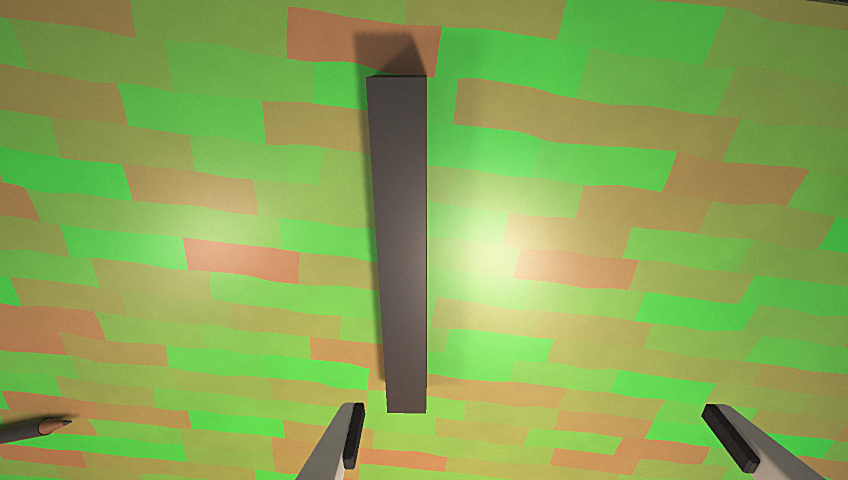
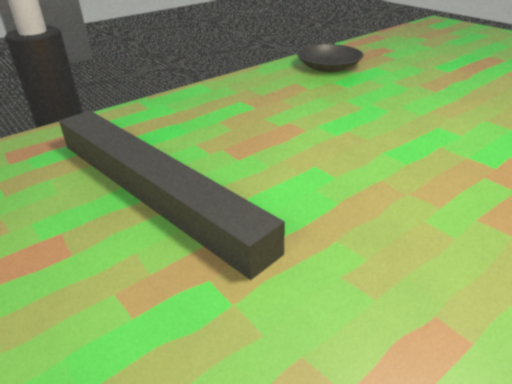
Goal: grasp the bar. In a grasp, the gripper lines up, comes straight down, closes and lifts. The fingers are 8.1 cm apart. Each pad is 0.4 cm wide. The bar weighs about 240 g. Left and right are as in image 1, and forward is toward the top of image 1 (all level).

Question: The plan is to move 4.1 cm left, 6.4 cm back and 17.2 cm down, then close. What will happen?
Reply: It's held firmly, and lifts cleanly.
